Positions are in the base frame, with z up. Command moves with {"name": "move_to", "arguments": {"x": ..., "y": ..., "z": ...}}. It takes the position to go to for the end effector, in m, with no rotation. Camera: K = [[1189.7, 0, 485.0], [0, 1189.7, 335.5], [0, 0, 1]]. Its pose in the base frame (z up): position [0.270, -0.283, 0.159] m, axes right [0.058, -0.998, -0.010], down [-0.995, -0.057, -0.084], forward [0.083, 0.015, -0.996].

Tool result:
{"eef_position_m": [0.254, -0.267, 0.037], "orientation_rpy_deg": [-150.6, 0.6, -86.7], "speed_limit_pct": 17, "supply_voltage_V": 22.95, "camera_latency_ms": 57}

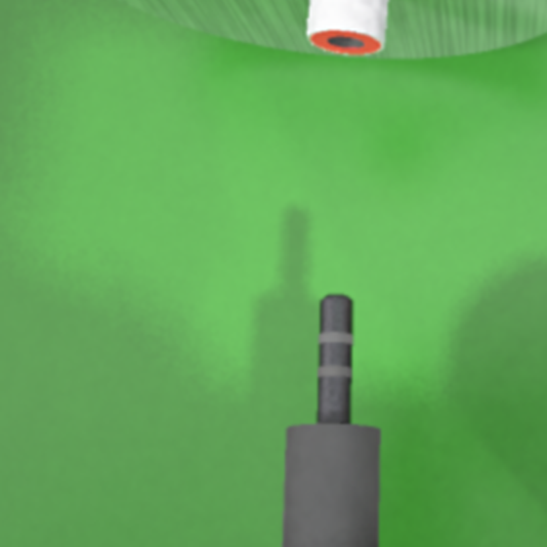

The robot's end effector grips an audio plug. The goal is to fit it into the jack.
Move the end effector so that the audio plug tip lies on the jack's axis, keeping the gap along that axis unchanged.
{"name": "move_to", "arguments": {"x": 0.254, "y": -0.266, "z": 0.036}}
